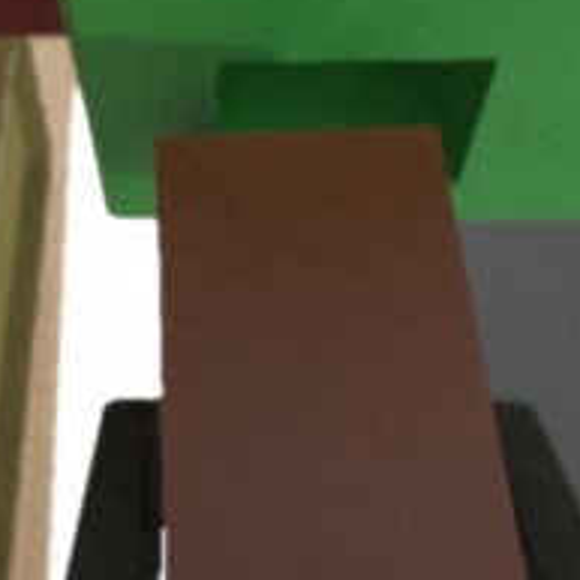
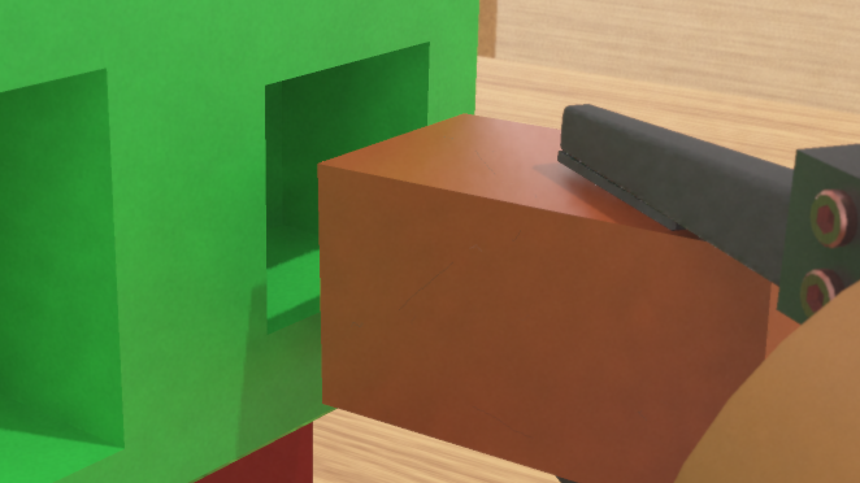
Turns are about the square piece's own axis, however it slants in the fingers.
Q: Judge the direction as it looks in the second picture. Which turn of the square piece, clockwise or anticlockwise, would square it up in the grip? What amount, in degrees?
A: 0°
